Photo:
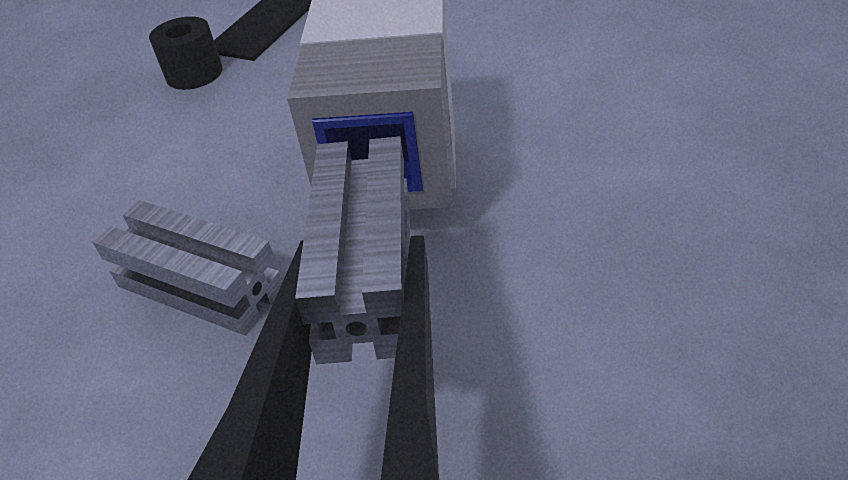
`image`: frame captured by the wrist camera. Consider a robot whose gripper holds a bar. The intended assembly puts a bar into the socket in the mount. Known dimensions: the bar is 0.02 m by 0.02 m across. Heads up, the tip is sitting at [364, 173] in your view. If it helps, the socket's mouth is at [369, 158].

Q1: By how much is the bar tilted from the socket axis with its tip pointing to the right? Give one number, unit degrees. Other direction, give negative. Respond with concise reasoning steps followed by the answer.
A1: Tip at [364, 173]
50 mm back along its center line: [356, 327]
If it were straight, that would be at [345, 334]
The difference has a component of 10.3 px to the right
At about 5.08 px/mm, that's 10.3 / 5.08 = 2.0 mm
Its rear end leans asin(2.0 / 50) = 2° that way, so its tip points to the left
Answer: -2
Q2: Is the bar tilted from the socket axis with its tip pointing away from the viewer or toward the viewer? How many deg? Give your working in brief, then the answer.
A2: Tip at [364, 173]
50 mm back along its center line: [356, 327]
If it were straight, that would be at [345, 334]
The difference has a component of 7.6 px toward the viewer
At about 3.12 px/mm, that's 7.6 / 3.12 = 2.4 mm
Its rear end leans asin(2.4 / 50) = 3° that way, so its tip points away from the viewer
Answer: 3 deg away
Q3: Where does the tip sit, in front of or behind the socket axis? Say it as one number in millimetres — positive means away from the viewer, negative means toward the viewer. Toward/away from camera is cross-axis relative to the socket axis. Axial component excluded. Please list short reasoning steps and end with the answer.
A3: Tip at [364, 173], socket at [369, 158]
Gap along the axis ≈ 19.7 mm
Pushed straight in, it lands at [370, 126]
Its miss has a component of 31.3 px toward the viewer
Scale that way ≈ 2.94 px/mm
Offset = 31.3 / 2.94 = 10.6 mm
Answer: -10.6
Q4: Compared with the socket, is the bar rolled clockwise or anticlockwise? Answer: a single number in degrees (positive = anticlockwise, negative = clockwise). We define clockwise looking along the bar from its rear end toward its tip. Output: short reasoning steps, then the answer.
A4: Across its tip, its midline runs from [324, 177] to [405, 170]
Matched to the socket, that would run from [324, 177] to [405, 170]
So it's rolled about 0°
Answer: 0
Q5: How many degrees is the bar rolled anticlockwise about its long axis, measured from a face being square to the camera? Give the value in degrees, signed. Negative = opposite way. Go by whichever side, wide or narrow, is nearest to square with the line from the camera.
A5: 11
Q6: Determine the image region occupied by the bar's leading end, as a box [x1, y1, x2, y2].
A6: [317, 136, 409, 208]
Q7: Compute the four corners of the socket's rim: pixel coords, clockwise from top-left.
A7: [323, 128], [403, 123], [412, 185], [337, 189]
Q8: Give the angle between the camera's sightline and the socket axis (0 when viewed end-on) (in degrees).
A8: 39
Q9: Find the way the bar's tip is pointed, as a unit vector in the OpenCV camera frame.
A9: [-0.03, -0.67, 0.74]
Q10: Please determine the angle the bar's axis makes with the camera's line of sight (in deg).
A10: 37
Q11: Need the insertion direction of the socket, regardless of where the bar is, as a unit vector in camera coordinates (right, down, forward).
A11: [0.02, -0.70, 0.71]
